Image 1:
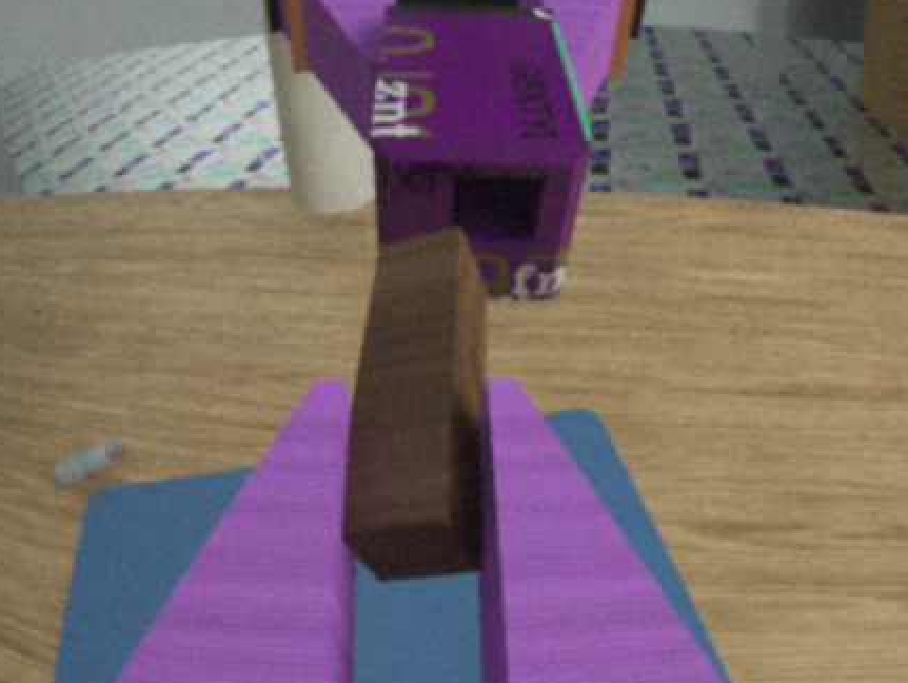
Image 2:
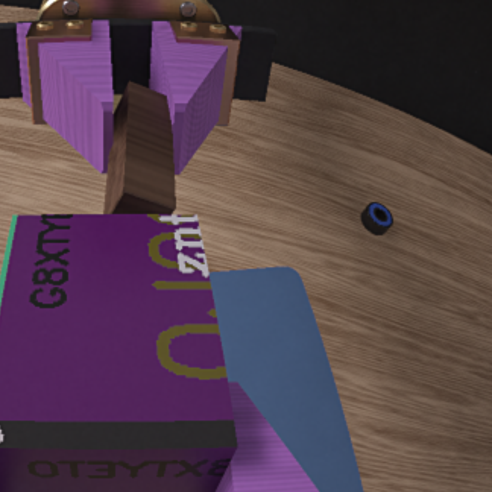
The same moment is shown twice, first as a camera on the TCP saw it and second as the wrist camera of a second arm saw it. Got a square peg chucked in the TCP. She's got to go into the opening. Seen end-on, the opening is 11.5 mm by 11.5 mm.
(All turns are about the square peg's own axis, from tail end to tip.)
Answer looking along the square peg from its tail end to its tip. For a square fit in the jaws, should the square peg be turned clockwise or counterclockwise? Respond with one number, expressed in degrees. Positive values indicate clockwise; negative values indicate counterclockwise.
21

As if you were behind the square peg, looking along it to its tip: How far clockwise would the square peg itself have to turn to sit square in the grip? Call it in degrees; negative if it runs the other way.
21

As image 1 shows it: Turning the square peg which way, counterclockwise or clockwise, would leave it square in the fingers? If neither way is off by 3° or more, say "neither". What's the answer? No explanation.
clockwise

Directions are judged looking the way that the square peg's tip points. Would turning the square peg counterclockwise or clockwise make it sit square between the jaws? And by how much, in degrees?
21° clockwise
